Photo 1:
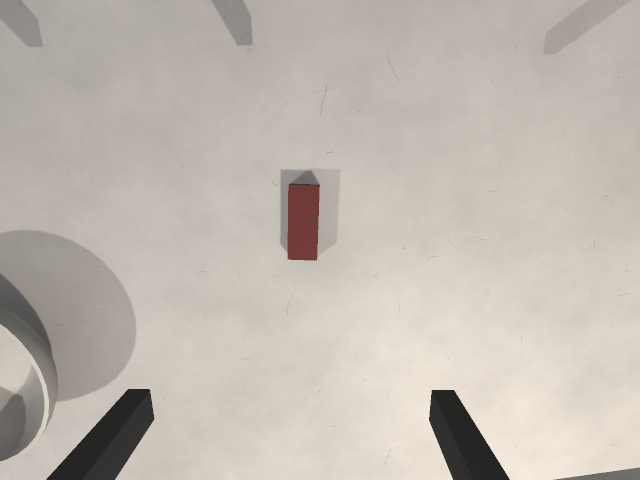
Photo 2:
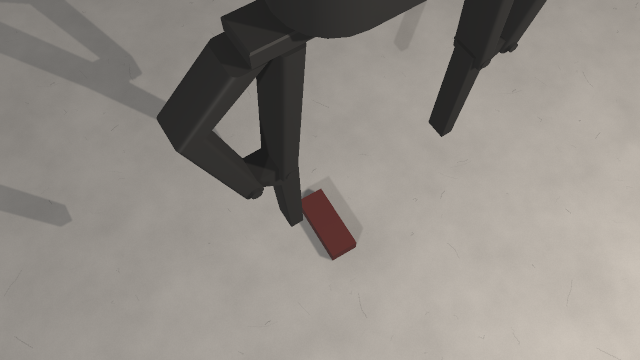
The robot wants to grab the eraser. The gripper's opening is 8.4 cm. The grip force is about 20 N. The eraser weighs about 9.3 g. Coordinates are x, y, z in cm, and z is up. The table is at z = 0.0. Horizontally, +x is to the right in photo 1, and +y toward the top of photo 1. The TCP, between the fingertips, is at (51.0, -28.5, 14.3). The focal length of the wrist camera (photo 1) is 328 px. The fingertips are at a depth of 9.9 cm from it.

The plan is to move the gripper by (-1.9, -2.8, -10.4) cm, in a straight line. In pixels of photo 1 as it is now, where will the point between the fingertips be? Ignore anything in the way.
(277, 322)

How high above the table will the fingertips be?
3.9 cm

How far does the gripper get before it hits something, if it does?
All the way
